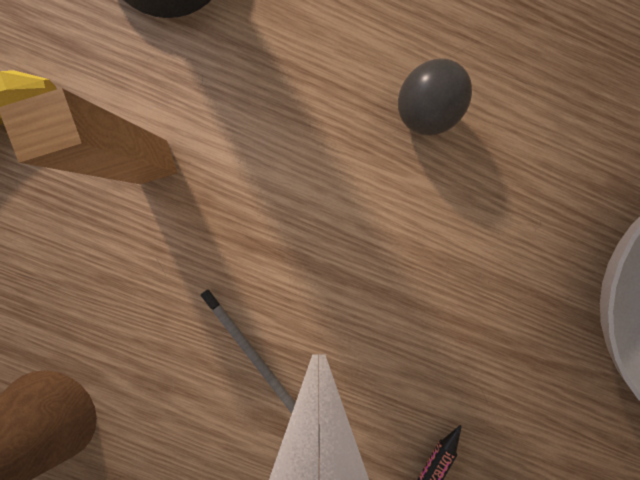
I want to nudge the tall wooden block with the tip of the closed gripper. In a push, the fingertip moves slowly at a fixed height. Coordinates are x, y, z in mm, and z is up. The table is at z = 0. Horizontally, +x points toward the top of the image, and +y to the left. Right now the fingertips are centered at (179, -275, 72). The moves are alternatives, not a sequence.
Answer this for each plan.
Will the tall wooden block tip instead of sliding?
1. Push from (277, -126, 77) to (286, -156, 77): Yes.
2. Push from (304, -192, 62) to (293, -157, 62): Yes.
